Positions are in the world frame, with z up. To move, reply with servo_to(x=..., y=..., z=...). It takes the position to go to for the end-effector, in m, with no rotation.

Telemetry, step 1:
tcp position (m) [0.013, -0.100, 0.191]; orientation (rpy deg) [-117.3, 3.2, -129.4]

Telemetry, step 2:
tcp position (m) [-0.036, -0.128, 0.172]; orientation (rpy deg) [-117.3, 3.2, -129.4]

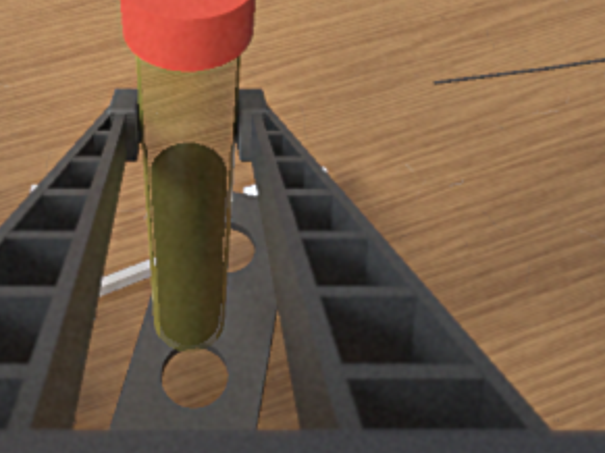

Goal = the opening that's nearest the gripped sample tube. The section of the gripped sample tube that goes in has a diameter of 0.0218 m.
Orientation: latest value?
[-117.3, 3.2, -129.4]
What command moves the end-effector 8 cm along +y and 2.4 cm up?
servo_to(x=-0.036, y=-0.048, z=0.196)
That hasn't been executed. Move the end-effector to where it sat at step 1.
servo_to(x=0.013, y=-0.100, z=0.191)
